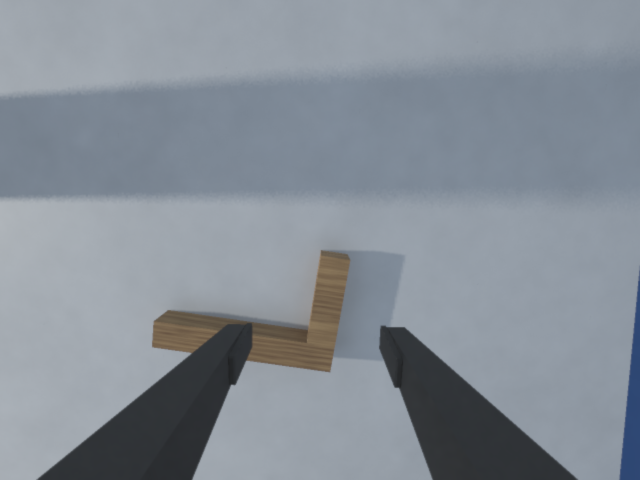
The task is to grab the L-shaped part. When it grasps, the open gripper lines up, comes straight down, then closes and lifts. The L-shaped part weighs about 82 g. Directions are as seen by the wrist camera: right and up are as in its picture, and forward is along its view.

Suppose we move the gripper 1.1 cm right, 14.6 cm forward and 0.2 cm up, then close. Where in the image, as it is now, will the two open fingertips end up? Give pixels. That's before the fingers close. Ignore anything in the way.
(303, 277) and (356, 278)

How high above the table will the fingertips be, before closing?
0.5 cm

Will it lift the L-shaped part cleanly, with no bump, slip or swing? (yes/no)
yes
